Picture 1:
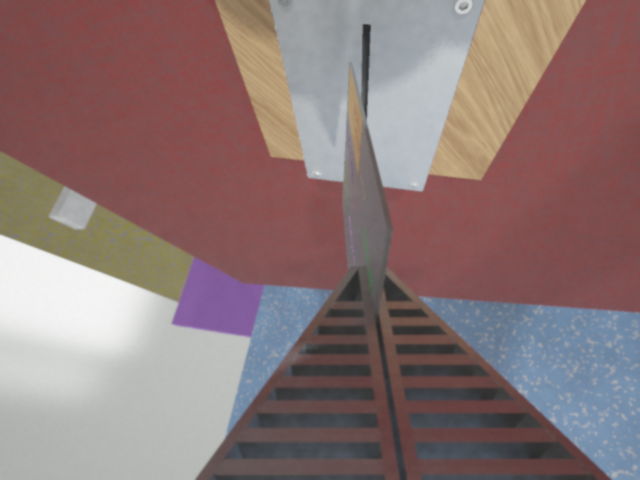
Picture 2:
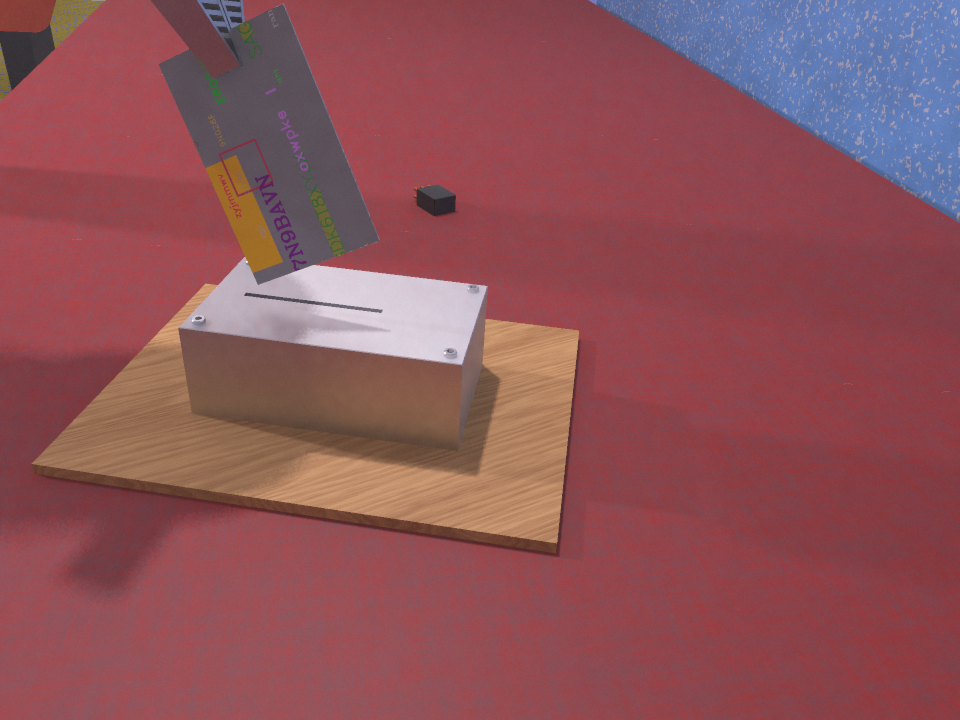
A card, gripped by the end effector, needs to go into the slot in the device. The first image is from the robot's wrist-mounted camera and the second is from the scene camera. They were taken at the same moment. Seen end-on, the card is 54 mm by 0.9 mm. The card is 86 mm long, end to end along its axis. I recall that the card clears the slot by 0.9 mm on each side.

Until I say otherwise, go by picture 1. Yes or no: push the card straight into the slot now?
No. Swing the card's rear end 9 deg to the left and 28 deg further from the camera, pivoting on its tip. Roll it 3 deg anticlockwise, as seen from its rear end. Shift the card 3 mm to the right and 5 mm nearer to the camera. Then guide it straight in.
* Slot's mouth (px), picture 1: (364,93)
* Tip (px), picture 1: (346,140)
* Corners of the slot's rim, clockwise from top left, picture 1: (362,23), (371,24), (366,140), (360,140)
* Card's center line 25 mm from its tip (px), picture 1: (350,174)
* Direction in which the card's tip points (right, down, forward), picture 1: [0.00, -0.65, 0.76]
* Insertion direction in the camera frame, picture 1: [0.19, -0.91, 0.37]
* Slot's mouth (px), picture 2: (313,302)
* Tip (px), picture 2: (317,263)
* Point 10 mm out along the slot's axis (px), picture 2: (311,279)
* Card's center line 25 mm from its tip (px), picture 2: (290,200)
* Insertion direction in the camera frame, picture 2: [-0.06, 0.84, 0.53]
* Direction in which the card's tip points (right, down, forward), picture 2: [0.35, 0.90, 0.24]
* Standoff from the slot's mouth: 19 mm
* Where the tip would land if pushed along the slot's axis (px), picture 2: (319,308)
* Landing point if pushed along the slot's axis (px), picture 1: (354,100)
